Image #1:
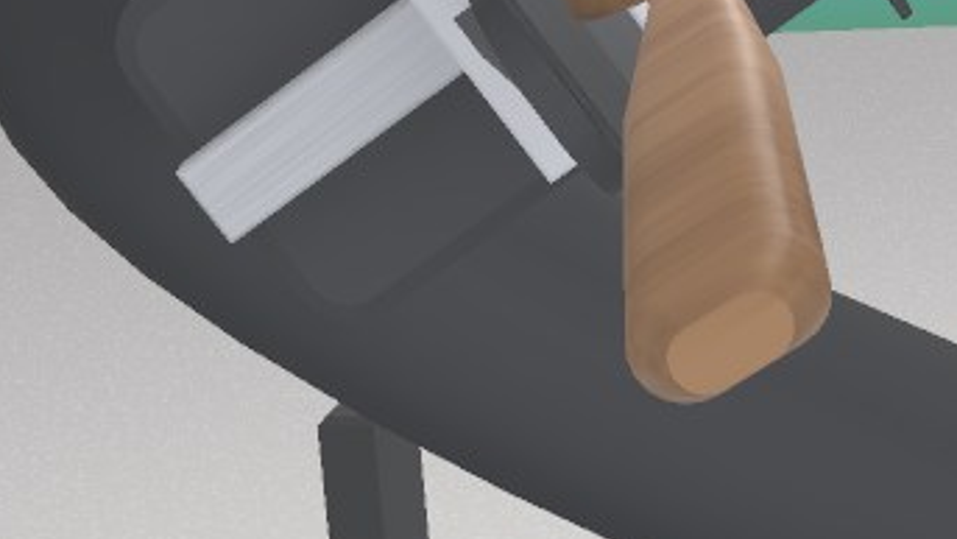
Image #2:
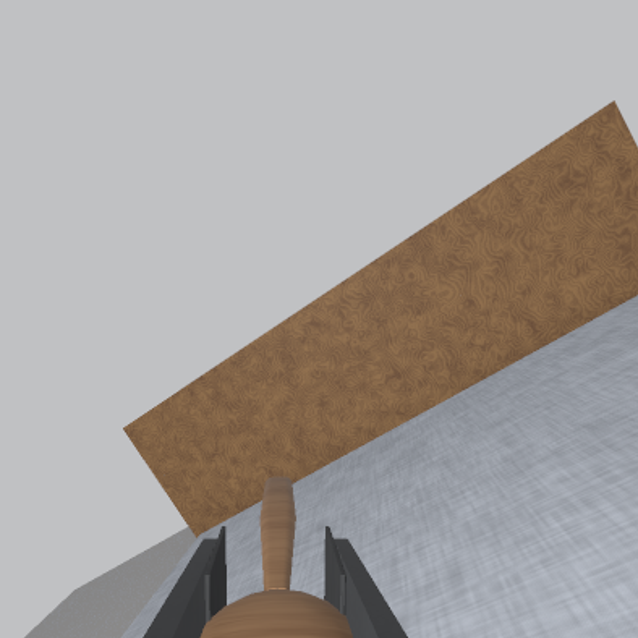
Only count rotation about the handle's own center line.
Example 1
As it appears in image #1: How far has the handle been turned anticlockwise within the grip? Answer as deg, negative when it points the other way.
-3
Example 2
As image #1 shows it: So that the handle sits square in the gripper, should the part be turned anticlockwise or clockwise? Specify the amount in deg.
anticlockwise, 3°
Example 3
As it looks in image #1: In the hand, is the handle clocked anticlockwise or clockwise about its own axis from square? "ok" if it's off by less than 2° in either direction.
clockwise
